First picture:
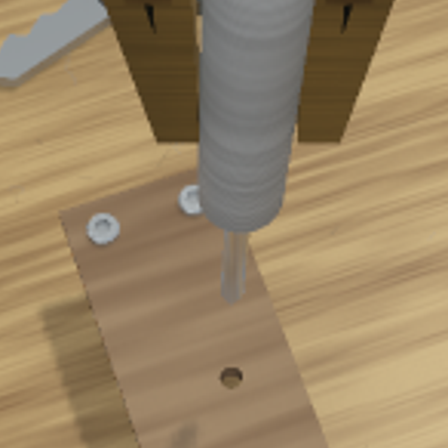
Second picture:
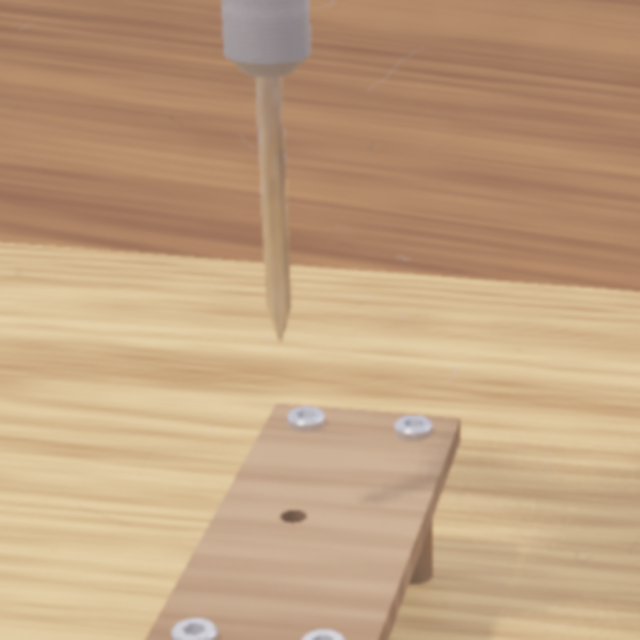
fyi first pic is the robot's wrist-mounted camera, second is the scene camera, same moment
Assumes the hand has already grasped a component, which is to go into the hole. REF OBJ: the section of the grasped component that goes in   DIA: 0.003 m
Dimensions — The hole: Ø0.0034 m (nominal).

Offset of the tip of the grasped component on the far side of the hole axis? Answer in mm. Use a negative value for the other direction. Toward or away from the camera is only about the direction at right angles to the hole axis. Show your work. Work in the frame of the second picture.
The second picture: bottom at [280, 341], hole at [293, 516]
The first picture: bottom at [230, 303], hole at [231, 377]
Let g be the gap along the axis, d the offset away from the second picture's camera, and s the offset to the right in the second picture
s ≈ -0.6 mm
In the second picture it looks 20.7 mm out along the axis: 0.87 g + 0.5 d = 20.7
In the first picture it looks 9.7 mm out along the axis: 0.37 g - 0.78 d - 0.5 s = 9.7
Solving: g = 24.1 mm, d = -0.6 mm
Answer: -0.6
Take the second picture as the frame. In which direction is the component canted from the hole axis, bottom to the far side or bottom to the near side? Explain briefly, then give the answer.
If it were straight, the component would be seen about 65° from end-on
It's seen about 69° from end-on
Its top leans 69 - 65 = 4° to the far side, so its bottom points to the near side
Answer: near side
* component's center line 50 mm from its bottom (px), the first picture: [246, 124]
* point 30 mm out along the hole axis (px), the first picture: [228, 291]
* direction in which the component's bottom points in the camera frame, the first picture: [-0.04, 0.27, 0.96]
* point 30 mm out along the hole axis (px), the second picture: [283, 295]
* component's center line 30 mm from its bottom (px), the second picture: [269, 90]
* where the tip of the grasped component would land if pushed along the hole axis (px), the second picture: [288, 518]
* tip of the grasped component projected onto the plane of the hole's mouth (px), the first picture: [232, 372]
